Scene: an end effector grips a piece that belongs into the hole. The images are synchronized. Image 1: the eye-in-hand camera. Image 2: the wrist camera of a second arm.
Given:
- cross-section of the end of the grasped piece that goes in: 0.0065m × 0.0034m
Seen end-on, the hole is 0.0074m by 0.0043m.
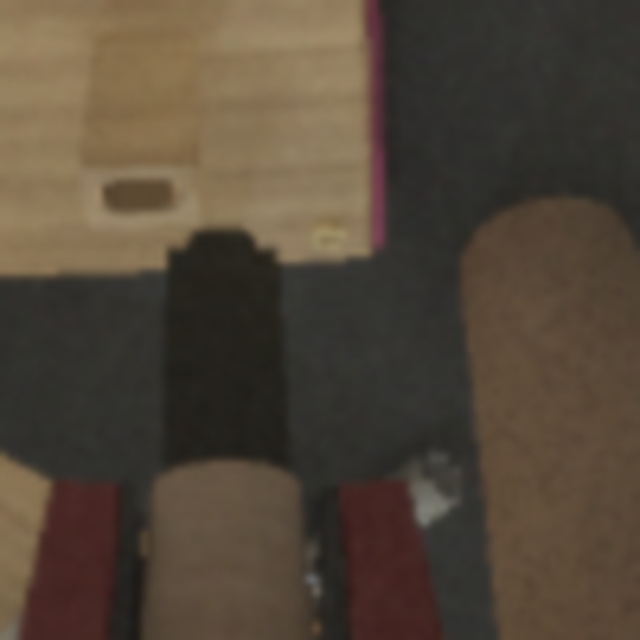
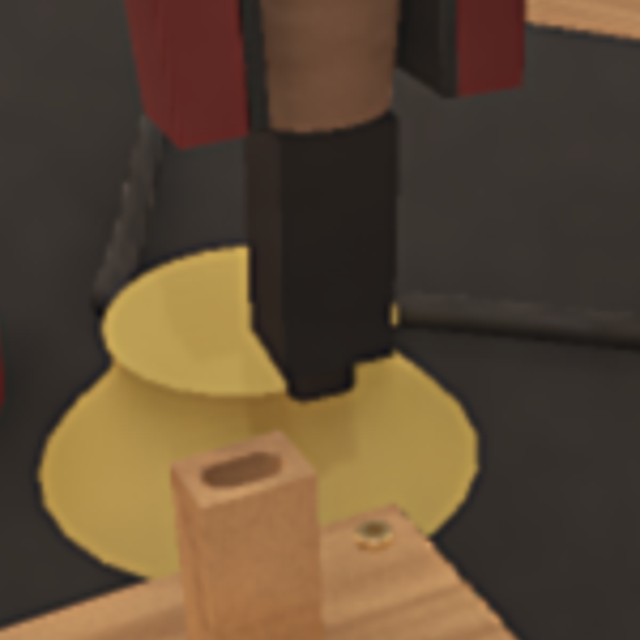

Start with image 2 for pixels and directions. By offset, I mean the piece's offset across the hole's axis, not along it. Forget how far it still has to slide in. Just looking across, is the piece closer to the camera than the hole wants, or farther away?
farther away
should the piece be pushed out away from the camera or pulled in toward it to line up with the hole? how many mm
pulled in toward the camera, 3 mm
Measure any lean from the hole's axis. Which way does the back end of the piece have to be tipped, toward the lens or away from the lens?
Away from the lens
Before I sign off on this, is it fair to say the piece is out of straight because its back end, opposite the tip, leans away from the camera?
No
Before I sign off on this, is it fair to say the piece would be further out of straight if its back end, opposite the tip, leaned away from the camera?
No
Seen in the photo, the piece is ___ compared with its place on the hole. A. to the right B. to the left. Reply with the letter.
A
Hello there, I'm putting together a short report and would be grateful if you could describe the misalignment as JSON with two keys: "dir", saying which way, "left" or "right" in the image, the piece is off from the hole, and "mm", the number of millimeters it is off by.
{"dir": "right", "mm": 7}
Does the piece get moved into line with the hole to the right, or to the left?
left
